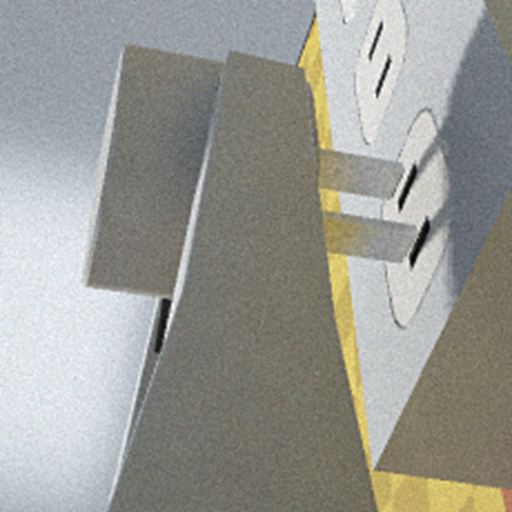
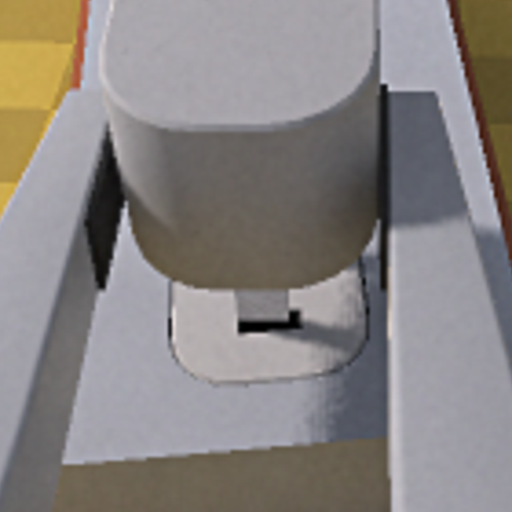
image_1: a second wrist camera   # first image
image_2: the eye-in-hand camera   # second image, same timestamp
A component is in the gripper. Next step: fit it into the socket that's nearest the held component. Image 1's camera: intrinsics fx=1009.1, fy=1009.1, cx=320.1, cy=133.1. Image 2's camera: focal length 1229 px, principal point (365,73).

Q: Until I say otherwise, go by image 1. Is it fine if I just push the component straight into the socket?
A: Not yet. Turn the component 5.8 degrees counterclockwise, as seen from its rear end. Then push it straight in.
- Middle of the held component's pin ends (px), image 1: (404,212)
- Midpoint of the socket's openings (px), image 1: (413,214)
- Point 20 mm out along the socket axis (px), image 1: (277,187)
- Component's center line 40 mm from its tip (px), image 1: (122,166)
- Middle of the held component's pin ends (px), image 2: (267,274)
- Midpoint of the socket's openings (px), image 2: (267,281)
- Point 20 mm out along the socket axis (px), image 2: (258,170)
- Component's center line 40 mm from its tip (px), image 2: (244,38)
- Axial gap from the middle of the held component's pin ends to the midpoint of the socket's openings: 1.3 mm
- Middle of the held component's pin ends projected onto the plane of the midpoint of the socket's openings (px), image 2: (267,281)
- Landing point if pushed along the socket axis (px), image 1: (413,214)
